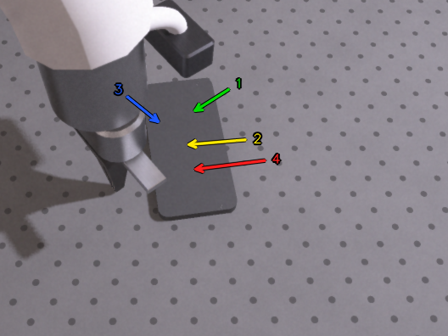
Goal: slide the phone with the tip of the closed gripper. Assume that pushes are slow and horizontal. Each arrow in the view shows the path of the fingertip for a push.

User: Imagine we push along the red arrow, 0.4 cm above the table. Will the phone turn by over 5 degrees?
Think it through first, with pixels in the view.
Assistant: The push goes from (264, 160) to (195, 169).
In the view, it goes mostly left.
The center of mass is at (187, 145).
The push's line passes below the center of mass.
Pushing left, below the center of mass, turns it clockwise.
Answer: Yes
